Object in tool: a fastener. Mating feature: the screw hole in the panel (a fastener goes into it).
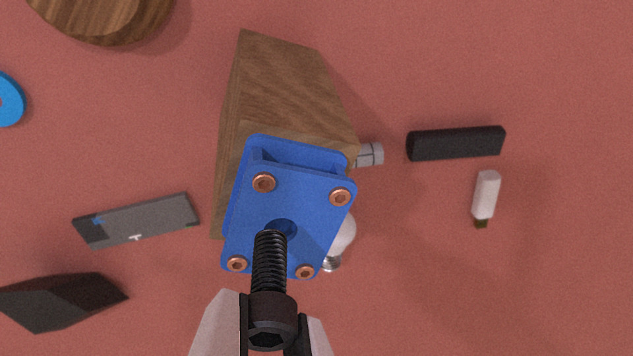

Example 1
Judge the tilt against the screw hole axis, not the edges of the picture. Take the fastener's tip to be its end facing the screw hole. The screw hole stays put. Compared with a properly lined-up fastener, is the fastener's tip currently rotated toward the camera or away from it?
The tip is rotated 7° toward the camera.
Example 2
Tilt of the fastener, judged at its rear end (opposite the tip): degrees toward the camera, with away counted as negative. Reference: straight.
-7°
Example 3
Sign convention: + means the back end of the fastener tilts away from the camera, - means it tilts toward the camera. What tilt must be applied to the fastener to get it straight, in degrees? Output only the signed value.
-7
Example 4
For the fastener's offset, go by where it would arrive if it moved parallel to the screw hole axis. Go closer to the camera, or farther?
Farther.
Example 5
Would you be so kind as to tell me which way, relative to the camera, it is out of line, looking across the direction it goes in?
Toward the camera
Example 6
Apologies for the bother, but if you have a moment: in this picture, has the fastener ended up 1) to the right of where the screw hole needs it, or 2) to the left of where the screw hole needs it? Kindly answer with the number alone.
2
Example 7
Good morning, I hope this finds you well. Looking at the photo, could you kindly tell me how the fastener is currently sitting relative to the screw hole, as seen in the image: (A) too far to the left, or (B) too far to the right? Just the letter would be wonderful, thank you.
A
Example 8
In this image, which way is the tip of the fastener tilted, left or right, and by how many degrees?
Right, 6 degrees
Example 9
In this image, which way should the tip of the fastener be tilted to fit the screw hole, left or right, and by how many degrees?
Left, 6 degrees
